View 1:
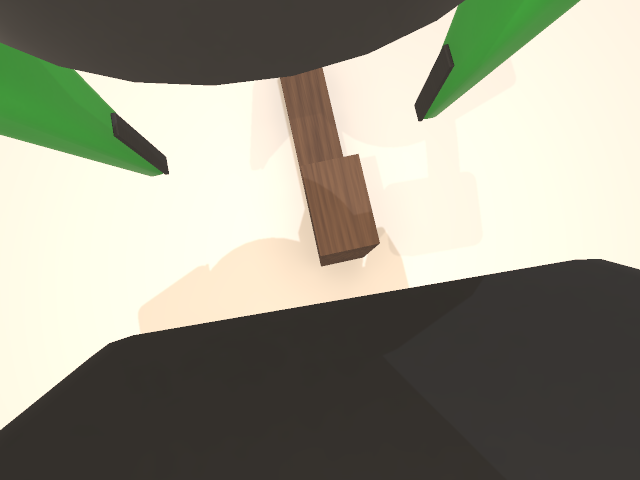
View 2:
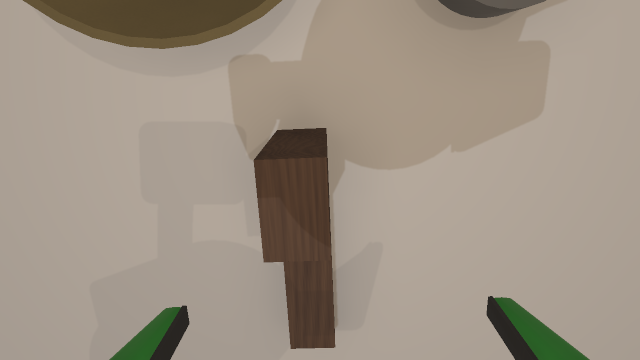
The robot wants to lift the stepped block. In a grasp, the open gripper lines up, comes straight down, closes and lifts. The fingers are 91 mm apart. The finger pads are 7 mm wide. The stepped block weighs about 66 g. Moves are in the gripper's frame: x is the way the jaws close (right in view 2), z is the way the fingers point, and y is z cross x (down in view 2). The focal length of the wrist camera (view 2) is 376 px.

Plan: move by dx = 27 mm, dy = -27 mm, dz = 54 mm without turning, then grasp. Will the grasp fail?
Yes

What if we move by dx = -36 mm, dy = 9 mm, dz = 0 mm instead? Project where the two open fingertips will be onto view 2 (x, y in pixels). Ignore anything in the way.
(81, 340) and (367, 332)

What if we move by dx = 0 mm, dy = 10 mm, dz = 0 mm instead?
(194, 340) and (485, 332)
